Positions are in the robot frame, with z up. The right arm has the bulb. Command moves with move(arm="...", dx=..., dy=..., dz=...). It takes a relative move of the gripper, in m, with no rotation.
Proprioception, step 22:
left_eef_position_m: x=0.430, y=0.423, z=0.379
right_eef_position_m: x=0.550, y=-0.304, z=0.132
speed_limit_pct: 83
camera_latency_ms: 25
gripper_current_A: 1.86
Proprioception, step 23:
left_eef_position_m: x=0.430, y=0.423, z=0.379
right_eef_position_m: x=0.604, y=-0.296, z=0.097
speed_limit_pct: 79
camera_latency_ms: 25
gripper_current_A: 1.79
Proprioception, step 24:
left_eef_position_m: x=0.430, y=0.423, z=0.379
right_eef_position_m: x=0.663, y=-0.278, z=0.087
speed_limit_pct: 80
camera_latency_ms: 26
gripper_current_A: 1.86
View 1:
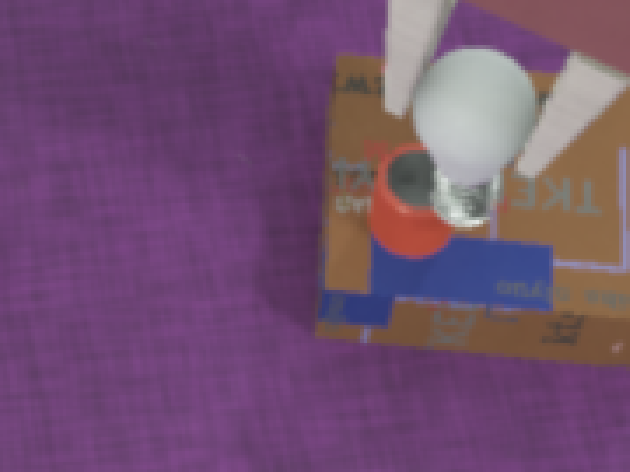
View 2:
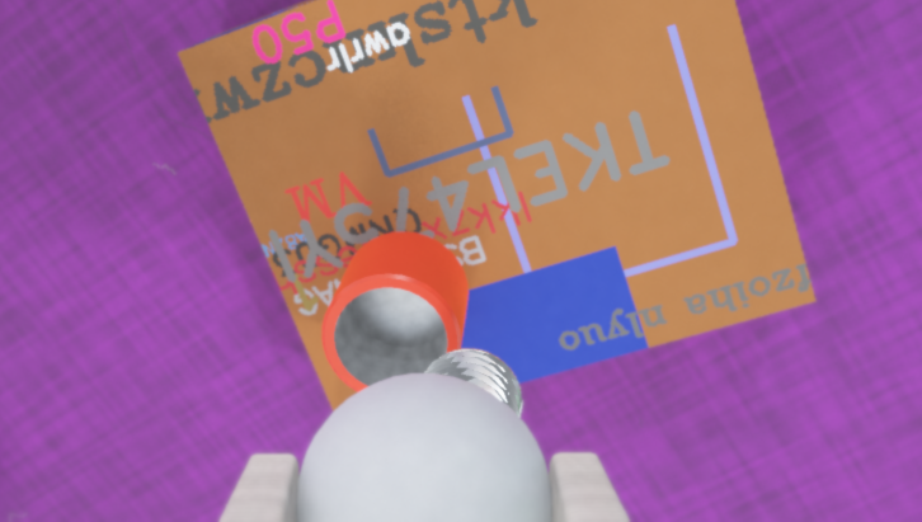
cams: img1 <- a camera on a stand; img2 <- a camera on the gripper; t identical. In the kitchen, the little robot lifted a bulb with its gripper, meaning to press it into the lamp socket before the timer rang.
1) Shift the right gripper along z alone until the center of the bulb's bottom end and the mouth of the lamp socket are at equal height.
move(arm="right", dx=0.000, dy=0.000, dz=-0.004)
